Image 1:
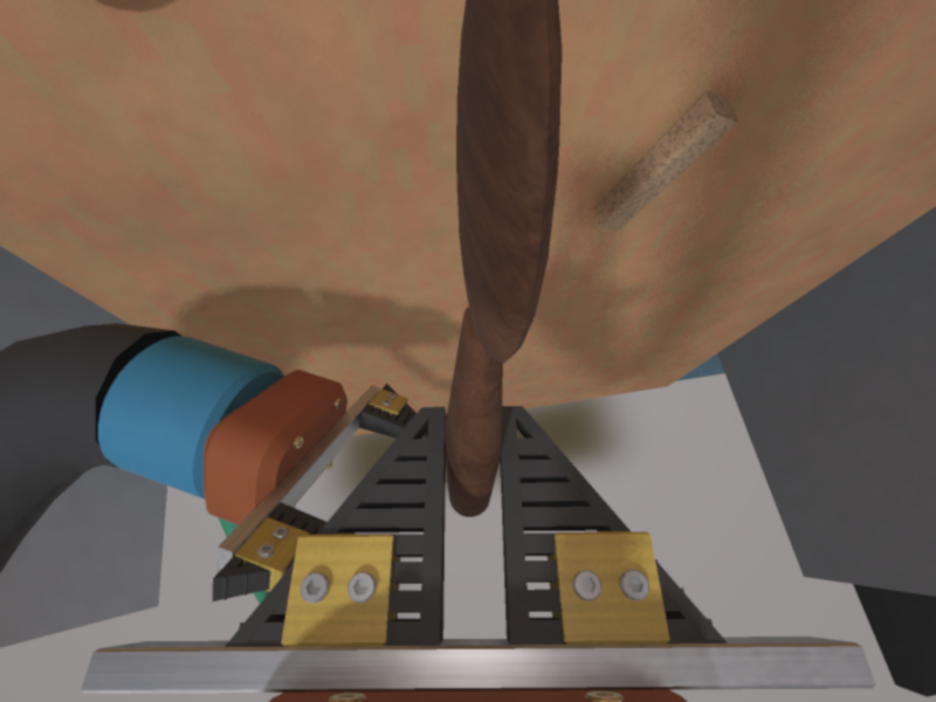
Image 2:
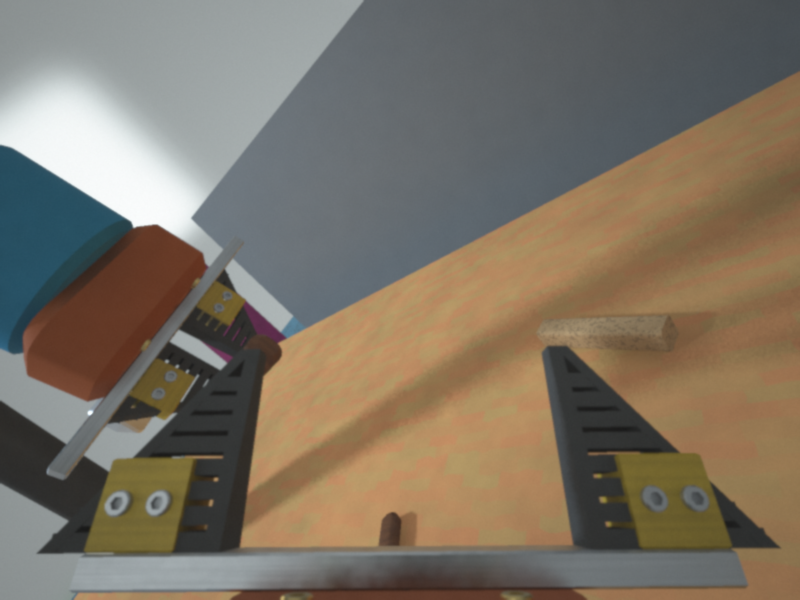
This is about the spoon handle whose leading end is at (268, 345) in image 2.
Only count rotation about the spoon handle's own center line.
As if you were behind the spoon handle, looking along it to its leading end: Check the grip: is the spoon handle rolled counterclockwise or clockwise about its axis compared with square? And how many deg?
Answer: Counterclockwise, 9.4 degrees

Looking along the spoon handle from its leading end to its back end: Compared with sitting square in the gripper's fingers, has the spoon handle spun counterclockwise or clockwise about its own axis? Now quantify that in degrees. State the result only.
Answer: Clockwise, 9.4 degrees

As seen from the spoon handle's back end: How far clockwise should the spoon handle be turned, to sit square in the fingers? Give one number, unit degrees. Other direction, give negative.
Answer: 9.4

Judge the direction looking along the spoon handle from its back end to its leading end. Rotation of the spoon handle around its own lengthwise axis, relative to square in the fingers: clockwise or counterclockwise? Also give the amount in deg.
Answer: Counterclockwise, 9.4 degrees
